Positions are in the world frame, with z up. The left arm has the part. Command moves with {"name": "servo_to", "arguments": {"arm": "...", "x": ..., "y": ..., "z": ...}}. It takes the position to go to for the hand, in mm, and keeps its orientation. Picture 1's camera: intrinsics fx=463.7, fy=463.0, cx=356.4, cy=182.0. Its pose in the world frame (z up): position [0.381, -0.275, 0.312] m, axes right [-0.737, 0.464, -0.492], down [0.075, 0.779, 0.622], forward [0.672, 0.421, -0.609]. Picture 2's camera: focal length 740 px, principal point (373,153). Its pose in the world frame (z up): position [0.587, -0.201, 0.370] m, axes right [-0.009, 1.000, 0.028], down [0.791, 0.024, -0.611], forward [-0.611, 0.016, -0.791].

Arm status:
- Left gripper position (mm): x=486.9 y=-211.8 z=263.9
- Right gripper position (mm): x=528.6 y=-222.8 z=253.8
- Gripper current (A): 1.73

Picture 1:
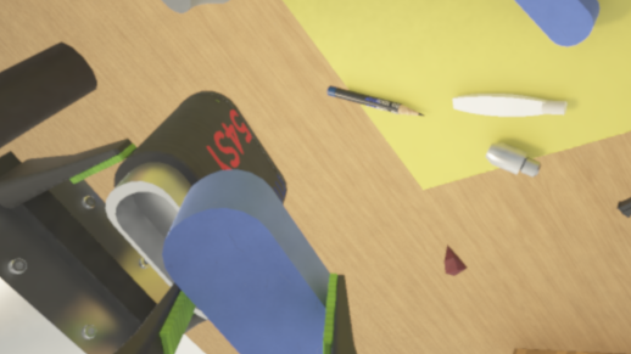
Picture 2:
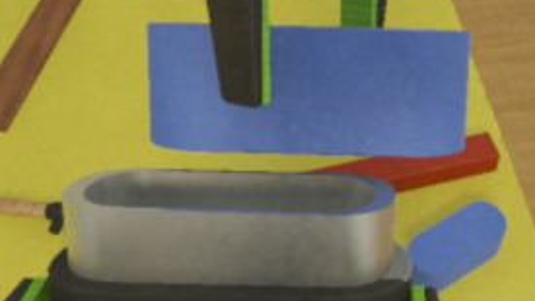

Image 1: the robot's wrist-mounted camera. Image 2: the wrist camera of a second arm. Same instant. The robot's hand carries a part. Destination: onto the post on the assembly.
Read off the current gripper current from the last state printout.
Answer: 1.73 A
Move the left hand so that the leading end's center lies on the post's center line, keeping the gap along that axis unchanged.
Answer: {"name": "servo_to", "arguments": {"arm": "left", "x": 506.1, "y": -223.1, "z": 277.3}}
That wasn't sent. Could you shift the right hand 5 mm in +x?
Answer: {"name": "servo_to", "arguments": {"arm": "right", "x": 533.6, "y": -222.8, "z": 253.8}}
